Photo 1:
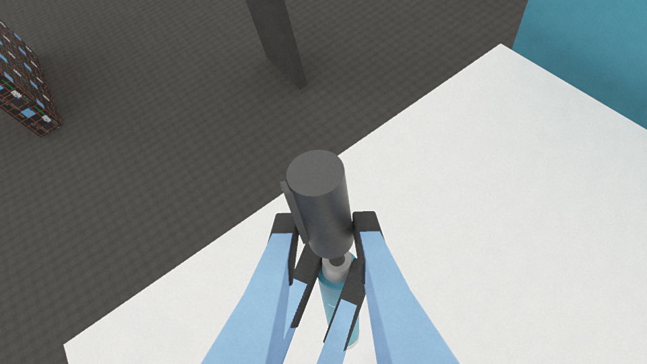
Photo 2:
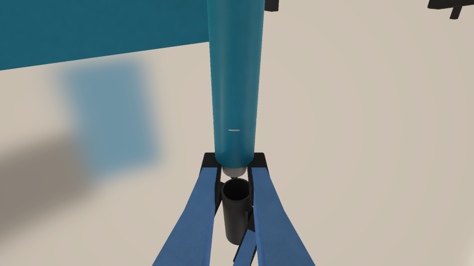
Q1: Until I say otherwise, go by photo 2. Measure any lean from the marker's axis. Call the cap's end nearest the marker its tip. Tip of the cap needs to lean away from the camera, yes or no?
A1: No
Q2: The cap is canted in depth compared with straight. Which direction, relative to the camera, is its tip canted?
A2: Away from the camera
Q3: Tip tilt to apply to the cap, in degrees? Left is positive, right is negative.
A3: -3°
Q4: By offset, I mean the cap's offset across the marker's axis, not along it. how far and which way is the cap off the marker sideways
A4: 1.6 mm right
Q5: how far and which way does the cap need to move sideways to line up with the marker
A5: 1.6 mm left
